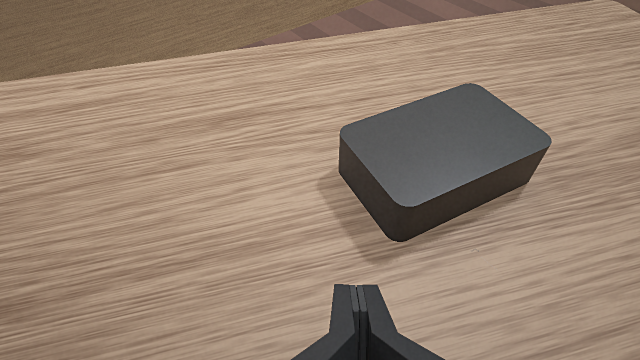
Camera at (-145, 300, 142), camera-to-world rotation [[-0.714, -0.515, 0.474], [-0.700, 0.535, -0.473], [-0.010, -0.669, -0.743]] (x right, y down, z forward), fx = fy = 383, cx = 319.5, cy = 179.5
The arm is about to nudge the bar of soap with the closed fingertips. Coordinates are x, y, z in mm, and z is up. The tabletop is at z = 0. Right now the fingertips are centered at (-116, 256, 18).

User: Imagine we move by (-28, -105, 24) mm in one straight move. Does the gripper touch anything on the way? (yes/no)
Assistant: no

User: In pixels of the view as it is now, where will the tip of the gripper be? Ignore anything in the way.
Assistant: (594, 144)
